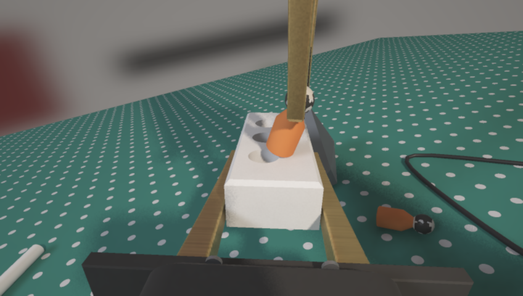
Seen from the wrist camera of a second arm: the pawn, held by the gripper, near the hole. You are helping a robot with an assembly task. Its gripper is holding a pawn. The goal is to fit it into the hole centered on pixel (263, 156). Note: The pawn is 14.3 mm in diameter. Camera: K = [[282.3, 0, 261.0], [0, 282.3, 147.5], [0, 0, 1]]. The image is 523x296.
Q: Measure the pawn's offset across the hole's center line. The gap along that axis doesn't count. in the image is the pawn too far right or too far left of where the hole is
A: too far right
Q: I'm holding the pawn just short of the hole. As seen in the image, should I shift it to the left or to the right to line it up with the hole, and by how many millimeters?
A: To the left, 8 mm
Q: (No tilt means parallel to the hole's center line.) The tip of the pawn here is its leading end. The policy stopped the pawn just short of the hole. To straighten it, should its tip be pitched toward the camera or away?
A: Its tip should be pitched toward the camera.
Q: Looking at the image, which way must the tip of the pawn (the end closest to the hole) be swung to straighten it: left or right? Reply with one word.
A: right
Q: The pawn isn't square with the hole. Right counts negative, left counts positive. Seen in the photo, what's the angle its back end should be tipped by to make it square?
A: 16°
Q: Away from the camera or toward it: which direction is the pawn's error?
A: Away from the camera.
